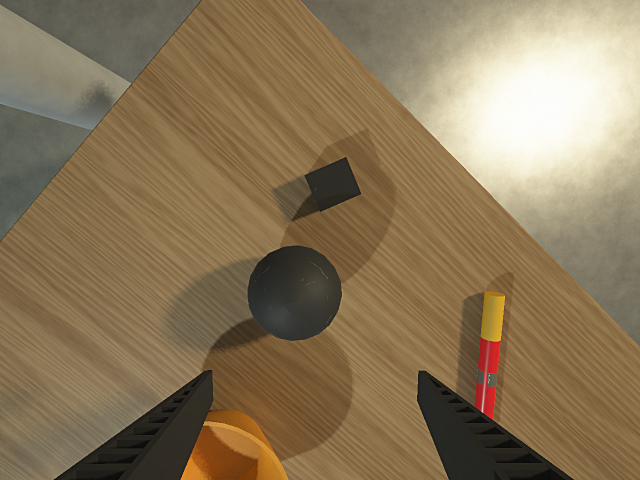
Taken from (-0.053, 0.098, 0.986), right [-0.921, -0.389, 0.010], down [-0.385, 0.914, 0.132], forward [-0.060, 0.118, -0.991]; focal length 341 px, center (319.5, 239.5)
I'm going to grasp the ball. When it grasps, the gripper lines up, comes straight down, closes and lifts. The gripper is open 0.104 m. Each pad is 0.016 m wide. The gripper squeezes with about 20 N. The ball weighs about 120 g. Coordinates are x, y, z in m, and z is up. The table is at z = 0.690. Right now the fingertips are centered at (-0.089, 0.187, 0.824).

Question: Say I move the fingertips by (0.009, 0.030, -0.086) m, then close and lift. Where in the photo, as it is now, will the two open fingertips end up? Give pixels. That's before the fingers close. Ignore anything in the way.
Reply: (221, 352) and (357, 352)

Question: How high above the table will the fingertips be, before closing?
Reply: 0.048 m

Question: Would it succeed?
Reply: No

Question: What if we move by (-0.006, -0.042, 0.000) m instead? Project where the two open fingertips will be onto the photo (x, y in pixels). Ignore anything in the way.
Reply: (254, 316) and (464, 317)

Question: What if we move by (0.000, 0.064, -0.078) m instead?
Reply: (214, 400) and (351, 400)

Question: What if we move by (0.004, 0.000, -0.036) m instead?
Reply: (224, 350) and (394, 350)

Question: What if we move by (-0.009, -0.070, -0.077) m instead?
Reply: (292, 243) and (438, 244)

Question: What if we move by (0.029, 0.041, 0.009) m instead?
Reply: (122, 445) and (334, 445)

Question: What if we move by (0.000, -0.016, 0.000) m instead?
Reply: (224, 357) and (431, 358)

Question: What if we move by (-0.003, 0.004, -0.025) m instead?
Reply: (228, 369) and (407, 370)

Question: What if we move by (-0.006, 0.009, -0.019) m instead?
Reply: (226, 384) and (410, 384)
